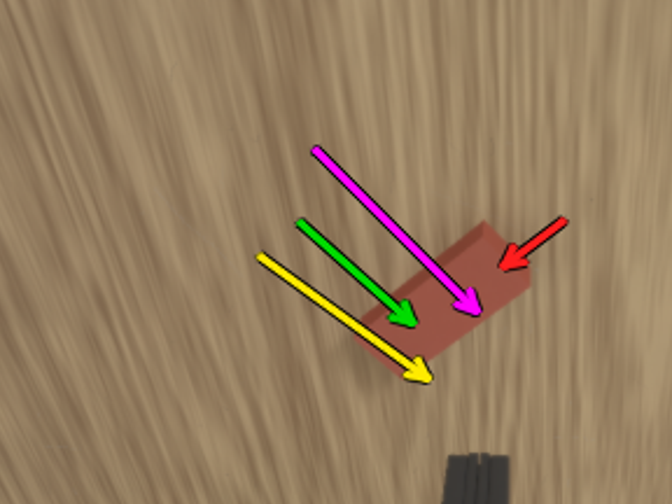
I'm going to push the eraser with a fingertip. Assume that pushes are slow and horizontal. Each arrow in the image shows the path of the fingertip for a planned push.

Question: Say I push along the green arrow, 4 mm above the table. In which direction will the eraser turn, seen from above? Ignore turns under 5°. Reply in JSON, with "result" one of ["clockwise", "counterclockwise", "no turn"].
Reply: {"result": "counterclockwise"}
